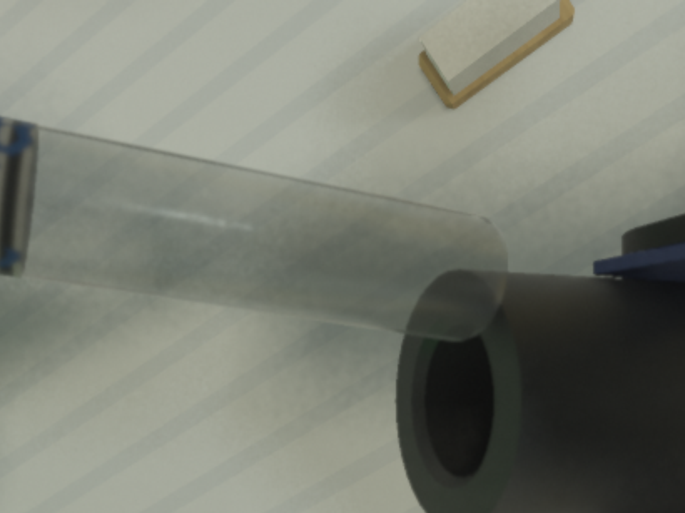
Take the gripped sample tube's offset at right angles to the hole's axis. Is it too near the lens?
Yes
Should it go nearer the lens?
No
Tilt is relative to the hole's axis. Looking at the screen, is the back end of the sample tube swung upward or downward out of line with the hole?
upward
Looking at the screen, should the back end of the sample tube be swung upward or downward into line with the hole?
downward
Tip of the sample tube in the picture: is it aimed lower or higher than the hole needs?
lower
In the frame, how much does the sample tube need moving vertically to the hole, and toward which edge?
10 mm, toward the bottom edge
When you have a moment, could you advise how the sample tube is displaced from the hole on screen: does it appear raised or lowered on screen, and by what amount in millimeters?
Raised, 10 mm
